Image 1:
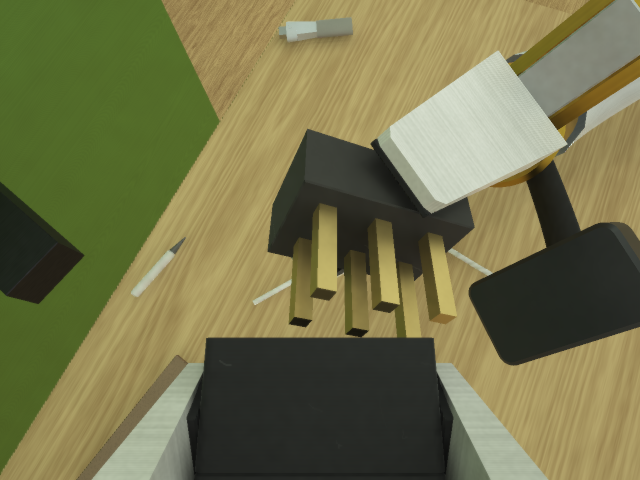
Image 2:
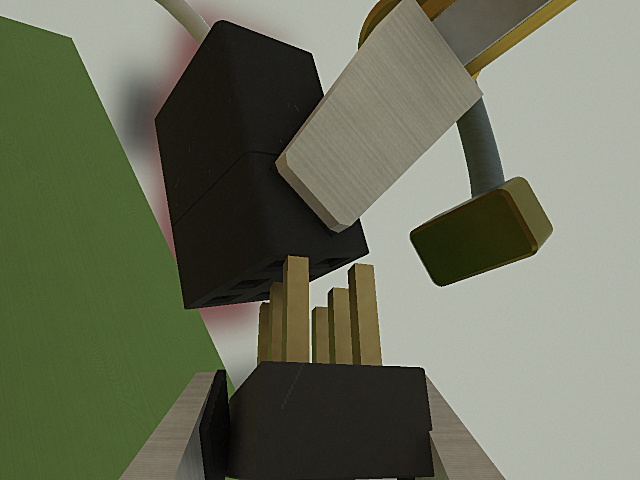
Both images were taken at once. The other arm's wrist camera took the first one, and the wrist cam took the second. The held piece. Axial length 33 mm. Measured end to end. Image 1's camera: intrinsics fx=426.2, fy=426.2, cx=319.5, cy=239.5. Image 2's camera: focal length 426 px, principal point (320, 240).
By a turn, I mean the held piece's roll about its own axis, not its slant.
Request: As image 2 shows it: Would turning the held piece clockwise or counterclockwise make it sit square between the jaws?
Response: counterclockwise

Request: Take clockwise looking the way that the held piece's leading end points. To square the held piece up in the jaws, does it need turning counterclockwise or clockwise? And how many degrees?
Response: counterclockwise, 15.9°
